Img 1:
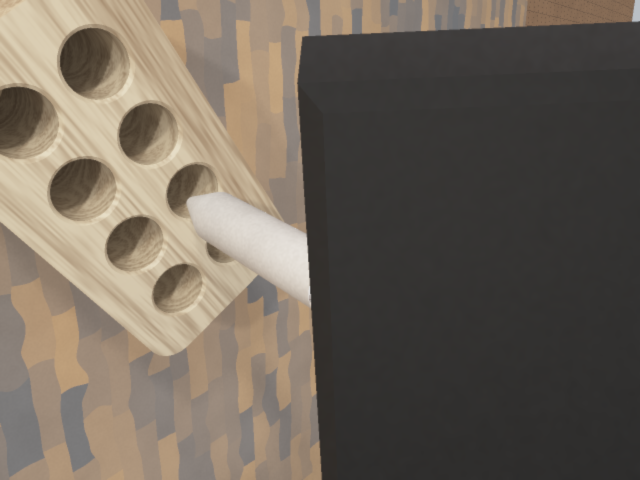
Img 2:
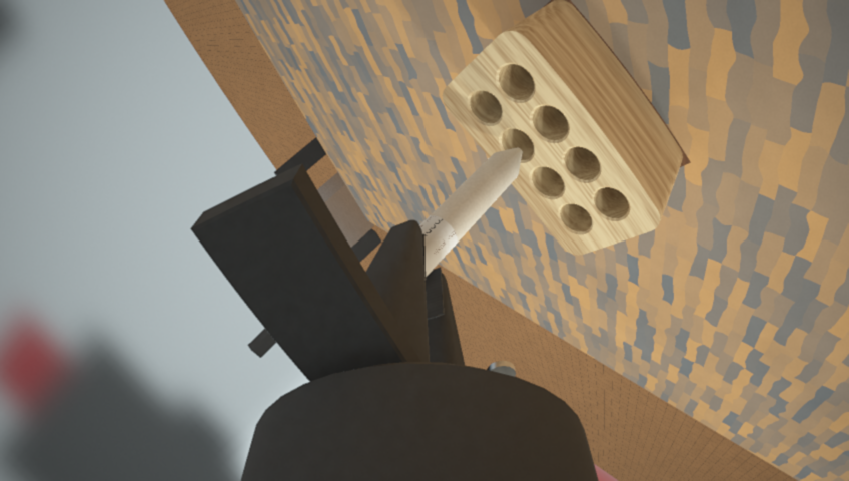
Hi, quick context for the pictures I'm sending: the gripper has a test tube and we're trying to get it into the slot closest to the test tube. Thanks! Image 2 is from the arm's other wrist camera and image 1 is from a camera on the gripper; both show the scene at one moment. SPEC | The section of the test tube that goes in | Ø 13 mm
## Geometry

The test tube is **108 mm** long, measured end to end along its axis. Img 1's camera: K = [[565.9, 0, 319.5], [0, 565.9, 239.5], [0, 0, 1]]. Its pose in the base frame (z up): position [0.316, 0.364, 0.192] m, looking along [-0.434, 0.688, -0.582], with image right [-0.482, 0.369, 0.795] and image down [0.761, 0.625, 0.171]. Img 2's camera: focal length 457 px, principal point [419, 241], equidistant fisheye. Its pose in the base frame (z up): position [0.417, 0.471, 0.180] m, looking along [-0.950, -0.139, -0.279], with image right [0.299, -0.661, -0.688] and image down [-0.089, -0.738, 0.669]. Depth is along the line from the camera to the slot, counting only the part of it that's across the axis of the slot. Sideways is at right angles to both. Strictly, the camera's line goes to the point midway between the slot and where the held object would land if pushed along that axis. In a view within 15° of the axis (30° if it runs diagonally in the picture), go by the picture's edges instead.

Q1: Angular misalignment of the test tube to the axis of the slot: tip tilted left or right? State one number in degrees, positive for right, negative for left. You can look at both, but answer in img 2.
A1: 1

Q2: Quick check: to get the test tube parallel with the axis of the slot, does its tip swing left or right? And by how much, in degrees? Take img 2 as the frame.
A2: Left, 1 degree

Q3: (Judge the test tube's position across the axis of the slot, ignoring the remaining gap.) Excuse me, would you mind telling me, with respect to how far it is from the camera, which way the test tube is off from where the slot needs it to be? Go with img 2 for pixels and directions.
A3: Too near the camera

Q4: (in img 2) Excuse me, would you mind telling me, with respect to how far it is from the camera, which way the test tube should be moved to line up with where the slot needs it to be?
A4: Farther from the camera

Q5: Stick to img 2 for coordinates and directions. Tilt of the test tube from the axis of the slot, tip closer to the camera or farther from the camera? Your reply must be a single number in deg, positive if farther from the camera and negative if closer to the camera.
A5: -2

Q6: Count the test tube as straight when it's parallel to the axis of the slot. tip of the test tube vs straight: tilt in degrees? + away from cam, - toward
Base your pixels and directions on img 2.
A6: -2°

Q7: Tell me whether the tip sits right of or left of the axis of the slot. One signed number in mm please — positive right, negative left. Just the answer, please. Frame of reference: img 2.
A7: 2.2

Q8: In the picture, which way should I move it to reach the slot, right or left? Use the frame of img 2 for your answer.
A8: left

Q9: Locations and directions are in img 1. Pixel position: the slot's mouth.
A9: [195, 192]

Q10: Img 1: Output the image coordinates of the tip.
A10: [191, 202]

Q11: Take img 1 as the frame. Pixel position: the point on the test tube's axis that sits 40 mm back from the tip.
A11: [289, 258]

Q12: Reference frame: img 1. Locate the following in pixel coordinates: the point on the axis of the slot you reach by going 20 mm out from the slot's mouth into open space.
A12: [235, 217]

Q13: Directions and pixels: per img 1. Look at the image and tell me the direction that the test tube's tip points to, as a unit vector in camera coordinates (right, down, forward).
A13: [-0.67, -0.35, 0.65]

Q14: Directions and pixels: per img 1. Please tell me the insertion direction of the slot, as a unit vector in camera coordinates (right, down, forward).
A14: [-0.64, -0.36, 0.67]

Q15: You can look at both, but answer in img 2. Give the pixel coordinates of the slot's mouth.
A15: [516, 145]

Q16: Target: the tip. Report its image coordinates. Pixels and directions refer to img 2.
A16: [518, 151]

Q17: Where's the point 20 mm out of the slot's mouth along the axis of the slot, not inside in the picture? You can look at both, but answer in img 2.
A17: [493, 170]

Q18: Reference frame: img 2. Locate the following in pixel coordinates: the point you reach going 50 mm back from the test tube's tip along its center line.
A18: [447, 225]

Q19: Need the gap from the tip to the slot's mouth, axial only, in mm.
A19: 4.9 mm

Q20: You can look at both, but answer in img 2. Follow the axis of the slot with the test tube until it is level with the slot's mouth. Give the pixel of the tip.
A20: [523, 145]

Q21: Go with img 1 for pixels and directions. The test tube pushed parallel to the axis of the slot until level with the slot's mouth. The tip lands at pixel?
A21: [182, 196]

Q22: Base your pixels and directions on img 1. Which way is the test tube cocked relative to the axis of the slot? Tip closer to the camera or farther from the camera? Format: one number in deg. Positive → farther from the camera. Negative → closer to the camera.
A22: -1

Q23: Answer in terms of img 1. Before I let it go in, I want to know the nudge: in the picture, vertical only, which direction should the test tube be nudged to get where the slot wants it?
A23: Up
